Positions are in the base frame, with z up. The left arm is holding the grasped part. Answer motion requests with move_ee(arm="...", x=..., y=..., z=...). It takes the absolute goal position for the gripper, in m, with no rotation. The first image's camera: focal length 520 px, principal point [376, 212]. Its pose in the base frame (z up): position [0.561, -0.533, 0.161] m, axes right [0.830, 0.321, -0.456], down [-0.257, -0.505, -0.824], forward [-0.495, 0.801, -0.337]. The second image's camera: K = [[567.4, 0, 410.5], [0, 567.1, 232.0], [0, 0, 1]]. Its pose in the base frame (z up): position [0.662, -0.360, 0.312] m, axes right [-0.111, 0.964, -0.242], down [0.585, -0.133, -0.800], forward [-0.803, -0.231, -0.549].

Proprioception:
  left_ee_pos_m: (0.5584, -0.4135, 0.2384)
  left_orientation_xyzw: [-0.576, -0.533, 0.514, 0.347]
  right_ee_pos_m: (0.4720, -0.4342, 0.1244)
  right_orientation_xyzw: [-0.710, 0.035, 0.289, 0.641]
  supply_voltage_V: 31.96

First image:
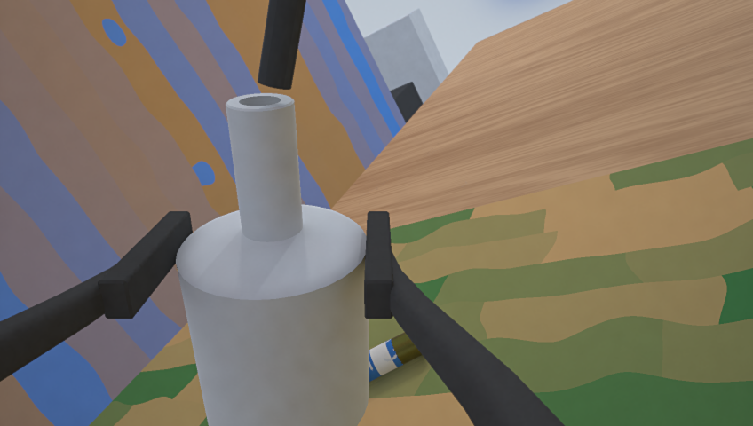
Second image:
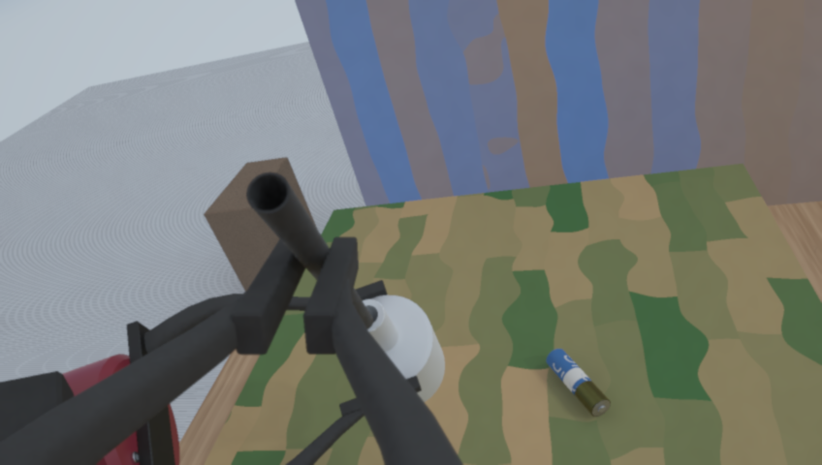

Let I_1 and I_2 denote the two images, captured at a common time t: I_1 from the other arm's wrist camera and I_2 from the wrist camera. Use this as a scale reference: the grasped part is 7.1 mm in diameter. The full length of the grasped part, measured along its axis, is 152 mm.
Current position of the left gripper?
(0.5584, -0.4135, 0.2384)

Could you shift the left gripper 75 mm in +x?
move_ee(arm="left", x=0.6334, y=-0.4135, z=0.2384)

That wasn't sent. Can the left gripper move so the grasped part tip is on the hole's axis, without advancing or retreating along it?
move_ee(arm="left", x=0.5548, y=-0.4133, z=0.2402)
